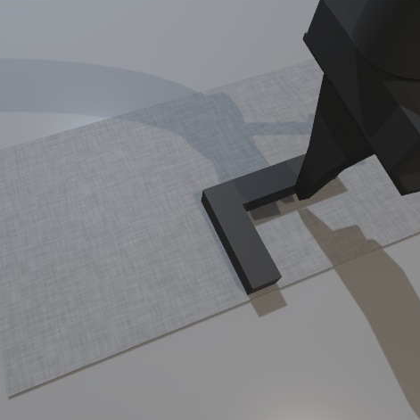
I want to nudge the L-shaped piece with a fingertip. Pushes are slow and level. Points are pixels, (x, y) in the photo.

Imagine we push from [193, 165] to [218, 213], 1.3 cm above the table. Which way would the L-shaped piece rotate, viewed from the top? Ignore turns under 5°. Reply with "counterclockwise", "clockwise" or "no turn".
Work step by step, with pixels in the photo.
In the photo, it goes mostly down.
The center of mass is at [263, 205].
The push's line passes left of the center of mass.
Pushing down, left of the center of mass, turns it counterclockwise.
Answer: counterclockwise
